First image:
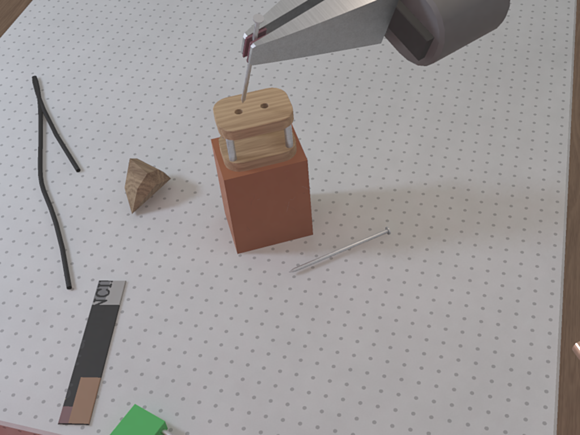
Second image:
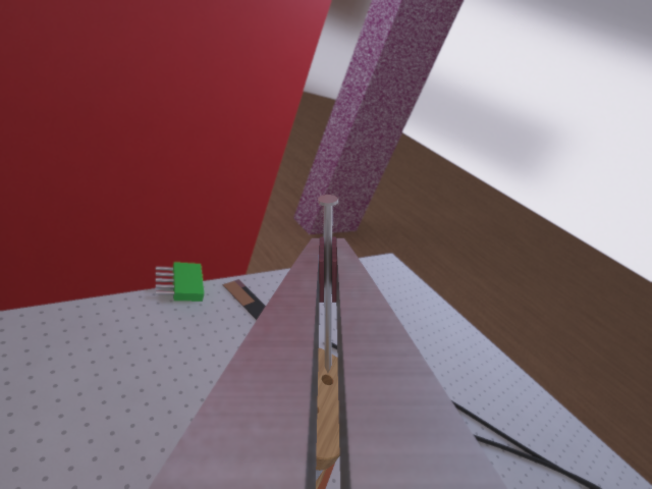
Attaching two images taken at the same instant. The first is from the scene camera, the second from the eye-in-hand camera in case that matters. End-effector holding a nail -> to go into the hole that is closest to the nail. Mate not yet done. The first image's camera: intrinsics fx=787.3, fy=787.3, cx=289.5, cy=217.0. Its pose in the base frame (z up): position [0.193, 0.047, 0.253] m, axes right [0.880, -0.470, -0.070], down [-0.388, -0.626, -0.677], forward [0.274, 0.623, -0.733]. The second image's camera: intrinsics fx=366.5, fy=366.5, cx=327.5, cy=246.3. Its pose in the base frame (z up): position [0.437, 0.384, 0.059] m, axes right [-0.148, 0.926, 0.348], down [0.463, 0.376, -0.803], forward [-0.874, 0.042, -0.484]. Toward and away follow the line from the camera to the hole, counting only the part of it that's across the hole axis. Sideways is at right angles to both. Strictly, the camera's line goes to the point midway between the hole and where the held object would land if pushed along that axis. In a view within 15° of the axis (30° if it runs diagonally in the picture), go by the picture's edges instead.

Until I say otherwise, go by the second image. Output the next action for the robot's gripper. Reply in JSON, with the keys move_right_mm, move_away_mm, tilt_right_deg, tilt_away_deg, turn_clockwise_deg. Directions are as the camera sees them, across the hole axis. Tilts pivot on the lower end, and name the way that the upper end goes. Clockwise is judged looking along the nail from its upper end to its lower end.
{"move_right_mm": 1.1, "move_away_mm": 3.2, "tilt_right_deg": 18, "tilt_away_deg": 9, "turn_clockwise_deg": 0}
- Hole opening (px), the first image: (238, 111)
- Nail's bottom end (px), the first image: (242, 103)
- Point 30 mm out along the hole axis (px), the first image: (232, 72)
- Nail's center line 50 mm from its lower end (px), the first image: (252, 52)
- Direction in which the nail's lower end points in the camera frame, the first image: [-0.16, 0.45, 0.88]
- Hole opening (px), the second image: (327, 379)
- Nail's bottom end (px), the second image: (327, 373)
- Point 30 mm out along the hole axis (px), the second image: (354, 331)
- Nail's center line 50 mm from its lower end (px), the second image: (327, 275)
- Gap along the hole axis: 6.8 mm
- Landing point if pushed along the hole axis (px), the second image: (322, 383)
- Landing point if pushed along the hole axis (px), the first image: (243, 111)
